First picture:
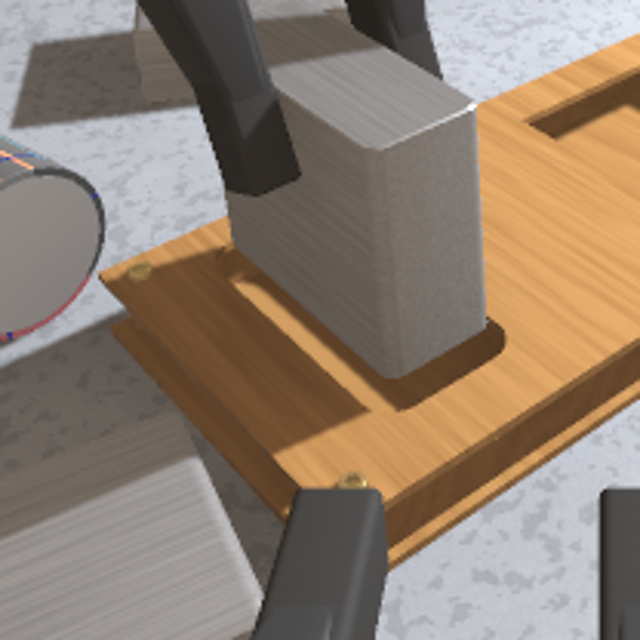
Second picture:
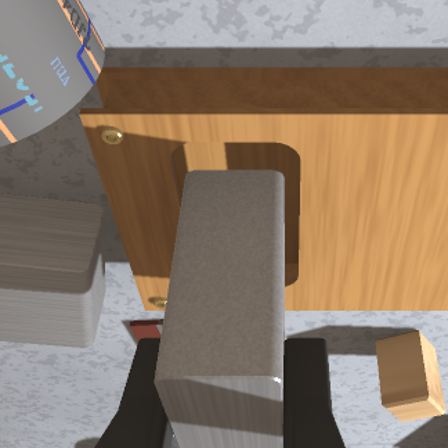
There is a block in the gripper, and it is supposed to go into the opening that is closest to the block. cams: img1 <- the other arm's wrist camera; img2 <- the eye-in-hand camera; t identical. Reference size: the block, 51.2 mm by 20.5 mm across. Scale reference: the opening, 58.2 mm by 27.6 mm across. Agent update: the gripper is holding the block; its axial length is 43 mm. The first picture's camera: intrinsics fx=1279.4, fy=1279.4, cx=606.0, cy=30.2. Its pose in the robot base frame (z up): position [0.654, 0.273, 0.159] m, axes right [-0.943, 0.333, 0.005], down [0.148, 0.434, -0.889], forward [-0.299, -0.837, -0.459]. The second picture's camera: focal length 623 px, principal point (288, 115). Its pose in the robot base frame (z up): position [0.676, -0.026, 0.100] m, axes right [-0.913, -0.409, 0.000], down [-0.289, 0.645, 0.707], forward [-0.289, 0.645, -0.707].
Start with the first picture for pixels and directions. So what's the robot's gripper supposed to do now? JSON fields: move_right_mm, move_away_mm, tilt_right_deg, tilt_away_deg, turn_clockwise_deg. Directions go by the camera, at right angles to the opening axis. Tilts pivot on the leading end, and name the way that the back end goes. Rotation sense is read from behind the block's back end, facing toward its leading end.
{"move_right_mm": -0.3, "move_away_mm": 0.5, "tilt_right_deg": 0, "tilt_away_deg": 0, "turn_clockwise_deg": 0}
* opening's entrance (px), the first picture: (354, 296)
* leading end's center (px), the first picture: (354, 281)
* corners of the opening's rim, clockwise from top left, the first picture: (201, 255), (330, 196), (521, 341), (384, 424)
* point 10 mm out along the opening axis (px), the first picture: (349, 250)
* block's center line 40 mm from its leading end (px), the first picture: (332, 80)
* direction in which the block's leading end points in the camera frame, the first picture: [0.00, 0.89, 0.46]
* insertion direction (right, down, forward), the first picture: [-0.01, 0.89, 0.46]
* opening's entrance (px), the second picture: (241, 225)
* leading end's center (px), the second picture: (240, 239)
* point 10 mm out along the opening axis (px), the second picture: (239, 261)
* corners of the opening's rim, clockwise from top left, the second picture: (166, 142), (301, 142), (298, 287), (196, 287)
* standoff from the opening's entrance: 4 mm
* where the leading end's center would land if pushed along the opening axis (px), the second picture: (241, 226)
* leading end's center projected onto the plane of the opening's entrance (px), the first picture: (356, 298)
